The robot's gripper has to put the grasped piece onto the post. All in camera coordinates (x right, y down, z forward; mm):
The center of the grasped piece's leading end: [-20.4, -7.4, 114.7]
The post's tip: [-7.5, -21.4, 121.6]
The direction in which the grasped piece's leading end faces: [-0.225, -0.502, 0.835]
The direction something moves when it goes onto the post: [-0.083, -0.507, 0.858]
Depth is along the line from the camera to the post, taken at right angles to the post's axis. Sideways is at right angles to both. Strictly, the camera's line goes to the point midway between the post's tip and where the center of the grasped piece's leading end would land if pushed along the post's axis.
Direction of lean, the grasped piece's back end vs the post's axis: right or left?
right
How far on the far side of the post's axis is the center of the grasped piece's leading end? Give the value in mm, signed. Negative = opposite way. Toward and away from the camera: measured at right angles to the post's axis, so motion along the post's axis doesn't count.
9.9
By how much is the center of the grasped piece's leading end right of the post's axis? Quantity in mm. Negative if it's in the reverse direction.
-13.1
